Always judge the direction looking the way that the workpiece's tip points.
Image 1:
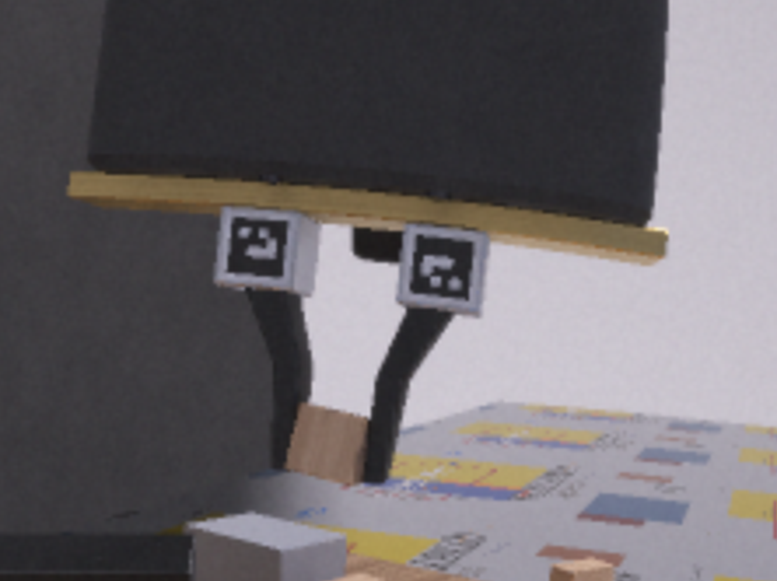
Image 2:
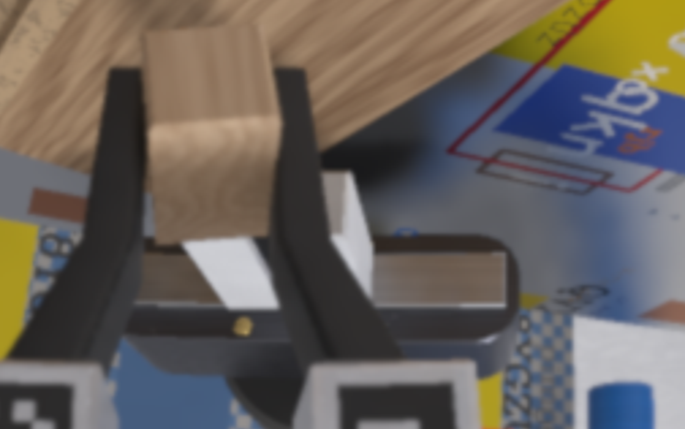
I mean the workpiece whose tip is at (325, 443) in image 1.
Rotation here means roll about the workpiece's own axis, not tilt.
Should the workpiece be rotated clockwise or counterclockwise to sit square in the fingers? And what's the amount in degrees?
6° clockwise
